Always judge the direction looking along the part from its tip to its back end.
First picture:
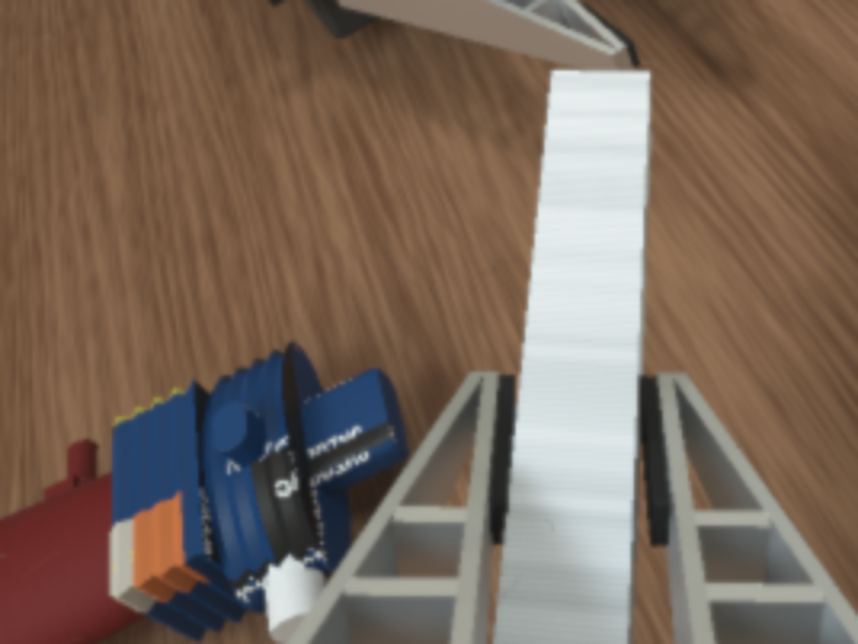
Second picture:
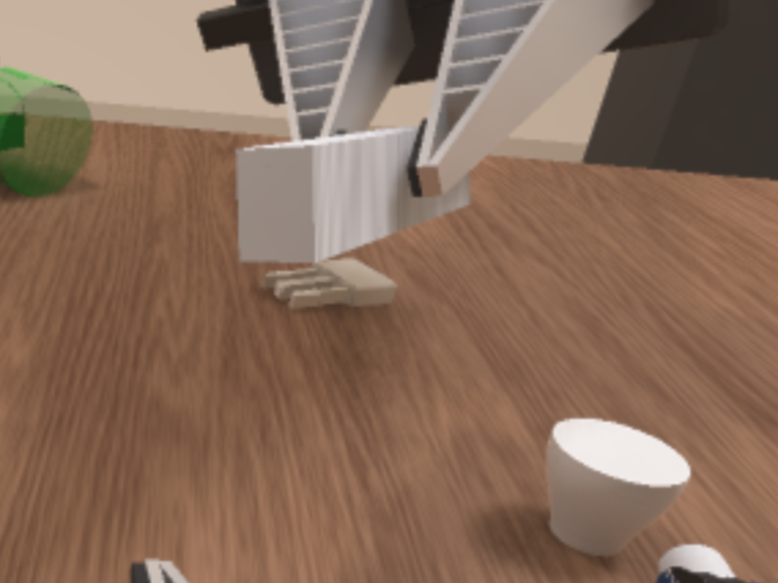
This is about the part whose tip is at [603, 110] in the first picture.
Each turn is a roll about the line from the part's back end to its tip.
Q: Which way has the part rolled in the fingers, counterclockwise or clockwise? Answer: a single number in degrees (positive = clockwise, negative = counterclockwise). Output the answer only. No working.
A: 4.1
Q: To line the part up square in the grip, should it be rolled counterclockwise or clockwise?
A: counterclockwise
